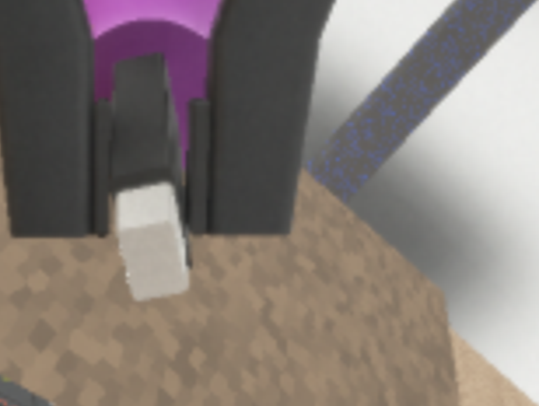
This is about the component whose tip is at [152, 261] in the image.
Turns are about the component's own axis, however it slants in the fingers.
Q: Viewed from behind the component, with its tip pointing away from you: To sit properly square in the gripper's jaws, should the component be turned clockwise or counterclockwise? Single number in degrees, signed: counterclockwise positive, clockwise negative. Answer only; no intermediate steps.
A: +12.6
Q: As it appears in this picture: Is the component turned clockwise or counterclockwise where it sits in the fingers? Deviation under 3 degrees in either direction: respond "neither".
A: counterclockwise
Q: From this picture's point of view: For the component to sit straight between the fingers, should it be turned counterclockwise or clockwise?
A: clockwise
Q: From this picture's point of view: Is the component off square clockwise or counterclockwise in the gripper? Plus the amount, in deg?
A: counterclockwise, 12.6 degrees
